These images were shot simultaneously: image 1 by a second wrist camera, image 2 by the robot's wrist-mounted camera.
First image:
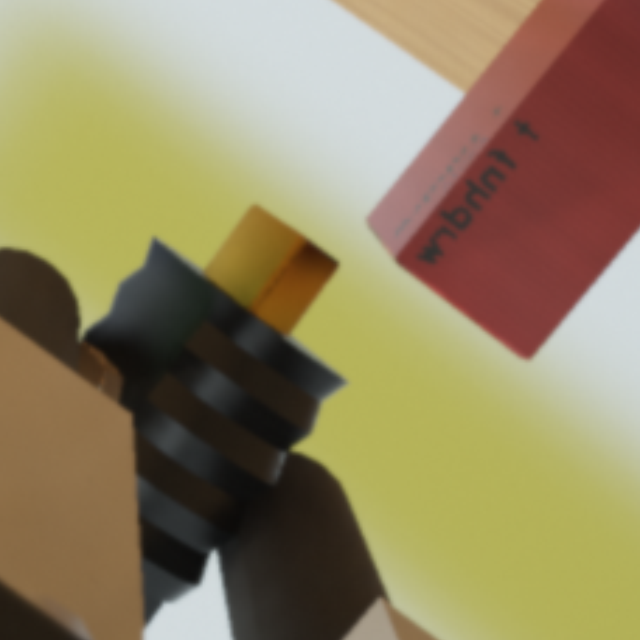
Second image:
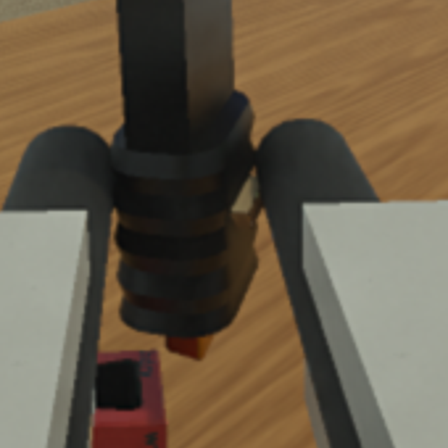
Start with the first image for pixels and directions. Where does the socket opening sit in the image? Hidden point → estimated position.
(439, 288)
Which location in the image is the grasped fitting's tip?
(299, 234)
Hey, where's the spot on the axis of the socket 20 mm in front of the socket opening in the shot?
(274, 490)
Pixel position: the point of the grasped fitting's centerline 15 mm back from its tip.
(186, 388)
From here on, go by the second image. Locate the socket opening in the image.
(110, 384)
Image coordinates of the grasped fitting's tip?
(193, 335)
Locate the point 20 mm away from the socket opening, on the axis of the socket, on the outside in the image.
(103, 222)
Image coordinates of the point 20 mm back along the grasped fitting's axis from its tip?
(186, 184)
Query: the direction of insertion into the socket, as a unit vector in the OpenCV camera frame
[0.04, 0.98, 0.20]
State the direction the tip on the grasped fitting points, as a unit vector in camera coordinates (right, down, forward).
[0.06, 0.95, 0.30]
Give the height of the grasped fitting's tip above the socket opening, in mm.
3
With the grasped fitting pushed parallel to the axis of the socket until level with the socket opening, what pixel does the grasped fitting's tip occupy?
(194, 362)
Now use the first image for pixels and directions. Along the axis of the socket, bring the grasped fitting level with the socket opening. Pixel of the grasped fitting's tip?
(327, 199)
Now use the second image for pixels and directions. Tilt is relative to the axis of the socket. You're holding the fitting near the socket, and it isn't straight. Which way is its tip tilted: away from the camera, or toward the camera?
away
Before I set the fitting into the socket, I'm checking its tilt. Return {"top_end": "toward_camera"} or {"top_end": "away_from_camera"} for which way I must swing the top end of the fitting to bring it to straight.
{"top_end": "away_from_camera"}
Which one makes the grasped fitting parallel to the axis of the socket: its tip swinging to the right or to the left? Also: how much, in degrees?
1 degree left
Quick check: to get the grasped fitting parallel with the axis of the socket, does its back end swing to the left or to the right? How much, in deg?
1 degree right
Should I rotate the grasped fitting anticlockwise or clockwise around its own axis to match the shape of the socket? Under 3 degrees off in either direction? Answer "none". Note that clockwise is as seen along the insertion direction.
Anticlockwise
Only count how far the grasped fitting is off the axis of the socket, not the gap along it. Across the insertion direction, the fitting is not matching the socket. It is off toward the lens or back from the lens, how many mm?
Back from the lens, 5 mm.
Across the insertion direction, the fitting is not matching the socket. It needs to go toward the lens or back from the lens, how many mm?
Toward the lens, 5 mm.
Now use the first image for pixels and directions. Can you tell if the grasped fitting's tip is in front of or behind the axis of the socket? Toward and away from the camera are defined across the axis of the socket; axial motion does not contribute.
Behind
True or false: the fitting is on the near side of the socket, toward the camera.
False
